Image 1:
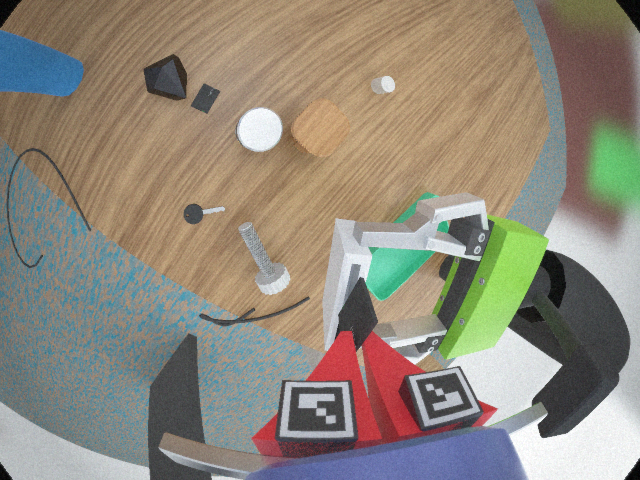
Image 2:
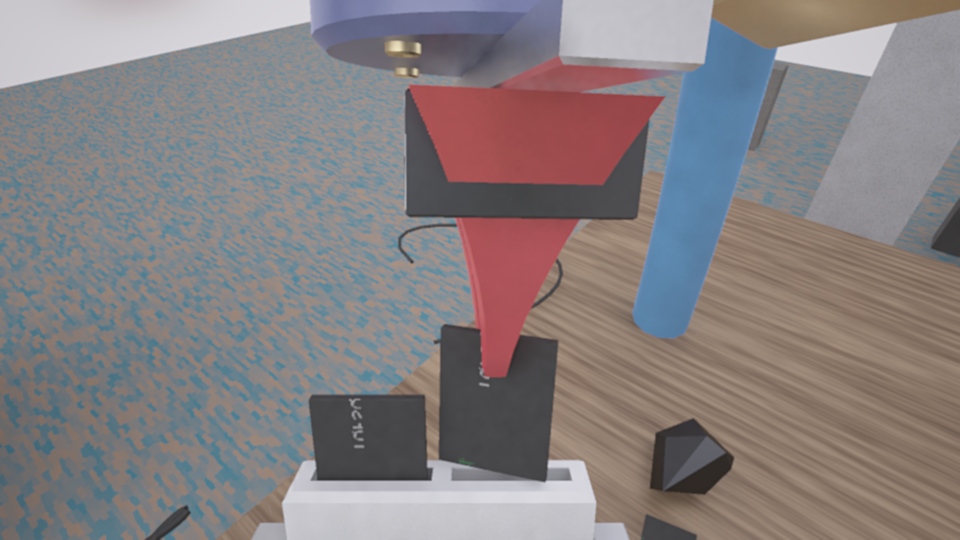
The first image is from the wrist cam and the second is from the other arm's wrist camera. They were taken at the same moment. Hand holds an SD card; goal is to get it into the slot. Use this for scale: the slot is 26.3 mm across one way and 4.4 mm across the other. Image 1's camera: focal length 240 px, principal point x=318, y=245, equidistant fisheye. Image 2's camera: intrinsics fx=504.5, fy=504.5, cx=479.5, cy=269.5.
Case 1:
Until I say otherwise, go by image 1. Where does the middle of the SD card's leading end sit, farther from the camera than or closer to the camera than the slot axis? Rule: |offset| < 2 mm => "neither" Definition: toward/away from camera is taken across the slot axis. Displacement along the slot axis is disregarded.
Farther
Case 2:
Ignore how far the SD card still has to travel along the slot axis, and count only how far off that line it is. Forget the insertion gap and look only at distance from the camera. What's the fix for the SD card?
Move it toward the camera.
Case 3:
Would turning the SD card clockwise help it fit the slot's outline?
No.
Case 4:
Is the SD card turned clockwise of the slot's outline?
Yes.
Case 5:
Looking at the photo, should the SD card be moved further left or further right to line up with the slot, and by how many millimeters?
Further right, 1.2 mm
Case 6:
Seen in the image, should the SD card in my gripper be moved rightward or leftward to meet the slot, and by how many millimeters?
Rightward, 1.2 mm
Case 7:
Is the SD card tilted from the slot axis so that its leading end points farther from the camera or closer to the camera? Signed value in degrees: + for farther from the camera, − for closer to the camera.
+2
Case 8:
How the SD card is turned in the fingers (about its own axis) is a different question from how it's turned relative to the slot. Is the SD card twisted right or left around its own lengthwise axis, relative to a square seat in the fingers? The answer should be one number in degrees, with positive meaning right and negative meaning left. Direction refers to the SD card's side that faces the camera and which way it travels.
+23
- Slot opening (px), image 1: x=351, y=287
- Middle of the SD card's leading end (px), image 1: x=350, y=297
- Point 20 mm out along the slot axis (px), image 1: x=357, y=315
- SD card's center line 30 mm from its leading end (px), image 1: x=359, y=340
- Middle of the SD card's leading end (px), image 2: x=491, y=468
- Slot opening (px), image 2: x=510, y=474
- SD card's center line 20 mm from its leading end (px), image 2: x=495, y=386
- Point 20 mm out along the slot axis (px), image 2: x=512, y=393
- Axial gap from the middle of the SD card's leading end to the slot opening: 1.6 mm
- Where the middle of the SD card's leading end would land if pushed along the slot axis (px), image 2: x=491, y=475
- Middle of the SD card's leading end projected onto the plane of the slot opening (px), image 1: x=350, y=295
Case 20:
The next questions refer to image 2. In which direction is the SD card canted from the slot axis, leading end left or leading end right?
Left
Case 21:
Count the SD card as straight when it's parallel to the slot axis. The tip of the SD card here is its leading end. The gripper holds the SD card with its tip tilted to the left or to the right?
The tip is tilted to the left.
